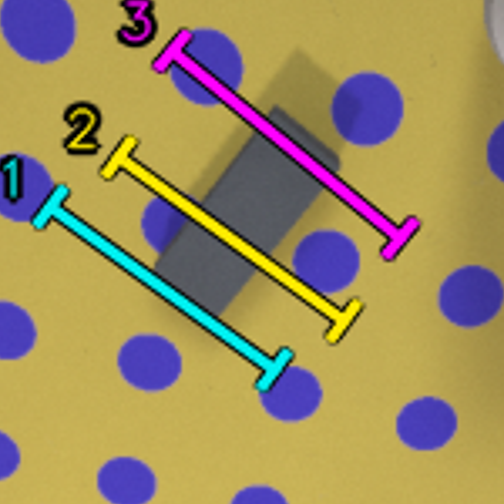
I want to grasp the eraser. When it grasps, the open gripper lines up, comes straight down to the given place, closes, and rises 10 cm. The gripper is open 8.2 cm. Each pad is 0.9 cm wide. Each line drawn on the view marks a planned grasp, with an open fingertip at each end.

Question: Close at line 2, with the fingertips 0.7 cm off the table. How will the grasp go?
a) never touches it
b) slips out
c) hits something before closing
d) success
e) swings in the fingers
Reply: d
